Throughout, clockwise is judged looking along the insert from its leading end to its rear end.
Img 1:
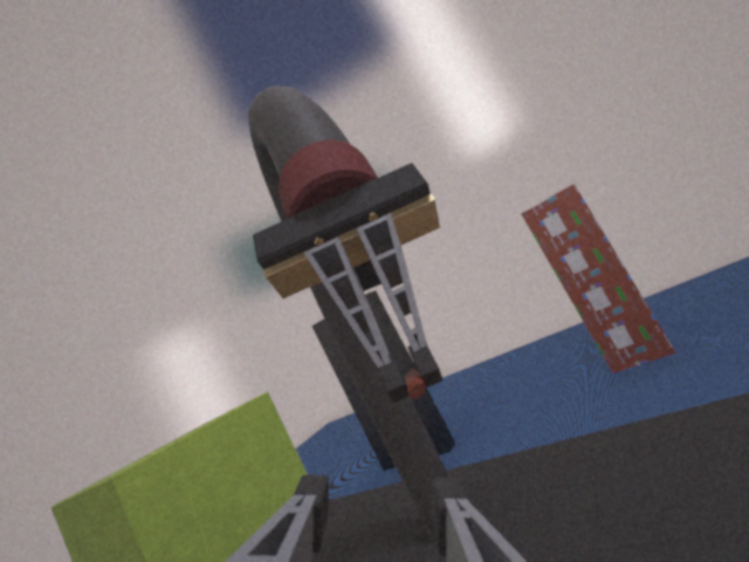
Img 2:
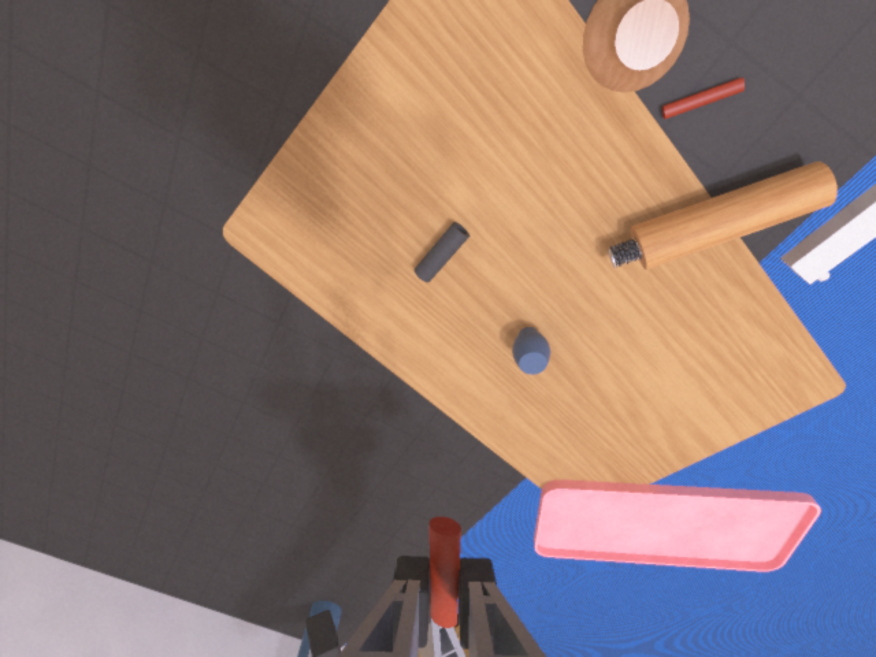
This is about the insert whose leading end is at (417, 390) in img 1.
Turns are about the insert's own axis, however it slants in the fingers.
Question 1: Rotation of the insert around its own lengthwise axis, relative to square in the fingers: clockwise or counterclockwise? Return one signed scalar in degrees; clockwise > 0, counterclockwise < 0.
-17

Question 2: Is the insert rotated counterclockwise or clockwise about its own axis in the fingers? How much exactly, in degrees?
Counterclockwise, 17°
